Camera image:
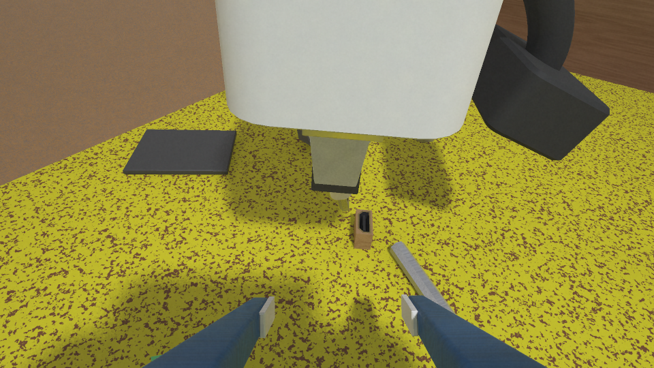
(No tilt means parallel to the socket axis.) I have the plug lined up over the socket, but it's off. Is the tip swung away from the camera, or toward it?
Away from the camera.

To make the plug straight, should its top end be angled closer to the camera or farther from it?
It should be angled farther from the camera.

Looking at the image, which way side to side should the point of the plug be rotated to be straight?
Left

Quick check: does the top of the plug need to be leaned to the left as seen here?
No.

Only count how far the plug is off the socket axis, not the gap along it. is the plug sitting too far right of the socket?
no

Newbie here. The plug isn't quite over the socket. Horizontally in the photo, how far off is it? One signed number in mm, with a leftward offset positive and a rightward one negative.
+11.2 mm
